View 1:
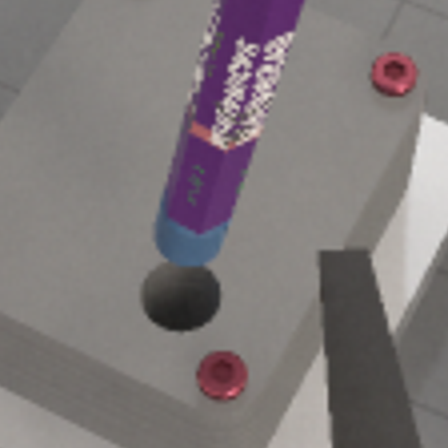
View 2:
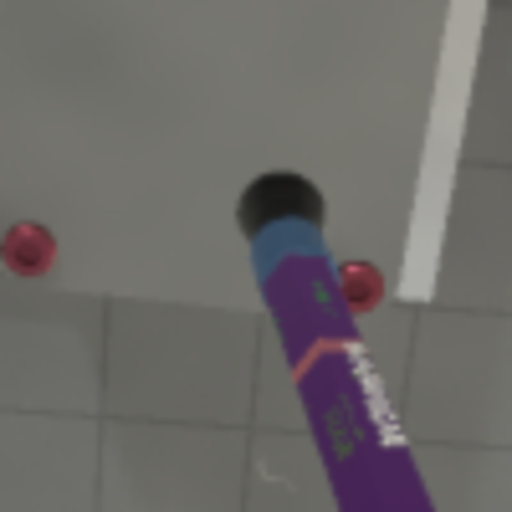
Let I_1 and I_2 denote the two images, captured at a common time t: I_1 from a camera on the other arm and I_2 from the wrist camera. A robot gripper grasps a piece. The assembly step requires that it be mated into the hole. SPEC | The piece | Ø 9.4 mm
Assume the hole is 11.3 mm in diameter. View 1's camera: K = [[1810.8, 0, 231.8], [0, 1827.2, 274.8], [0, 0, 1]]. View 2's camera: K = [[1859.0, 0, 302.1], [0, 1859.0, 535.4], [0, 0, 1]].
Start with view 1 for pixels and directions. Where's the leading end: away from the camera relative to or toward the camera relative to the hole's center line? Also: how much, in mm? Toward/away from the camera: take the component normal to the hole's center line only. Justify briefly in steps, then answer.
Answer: View 1: leading end at x=187, y=238, hole at x=180, y=295
View 2: leading end at x=287, y=251, hole at x=281, y=213
Let g be the gap along the axis, d the offset away from view 1's camera, and s the offset to the right in view 1
s ≈ 1.0 mm
In view 1 it looks 7.5 mm out along the axis: 0.46 g + 0.89 d = 7.5
In view 2 it looks 4.5 mm out along the axis: 0.39 g - 0.86 d - 0.32 s = 4.5
Solving: g = 14.5 mm, d = 1.0 mm
=> Away, 1.0 mm
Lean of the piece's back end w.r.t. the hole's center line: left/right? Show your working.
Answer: Leading end at x=187, y=238
50 mm back along its center line: x=249, y=31
If it were straight, that would be at x=184, y=11
The difference has a component of 64.2 px right
At about 9.3 px/mm, that's 64.2 / 9.3 = 6.9 mm
Its back end leans asin(6.9 / 50) = 8° that way, so its leading end points left
=> Right
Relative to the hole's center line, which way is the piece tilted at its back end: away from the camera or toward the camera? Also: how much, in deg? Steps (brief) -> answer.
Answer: Leading end at x=187, y=238
50 mm back along its center line: x=249, y=31
If it were straight, that would be at x=184, y=11
The difference has a component of 17.9 px toward the camera
At about 7.7 px/mm, that's 17.9 / 7.7 = 2.3 mm
Its back end leans asin(2.3 / 50) = 3° that way, so its leading end points away from the camera
=> Toward, 3 deg
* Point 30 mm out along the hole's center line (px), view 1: x=178, y=183
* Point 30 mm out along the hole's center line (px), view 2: x=283, y=320
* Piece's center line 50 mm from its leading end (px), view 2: x=368, y=460
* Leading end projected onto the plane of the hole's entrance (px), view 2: x=285, y=203
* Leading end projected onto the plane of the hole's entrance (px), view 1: x=188, y=288
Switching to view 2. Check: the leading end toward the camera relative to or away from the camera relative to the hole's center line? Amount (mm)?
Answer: Toward, 1.3 mm
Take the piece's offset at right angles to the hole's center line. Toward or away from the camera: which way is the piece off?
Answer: Toward the camera
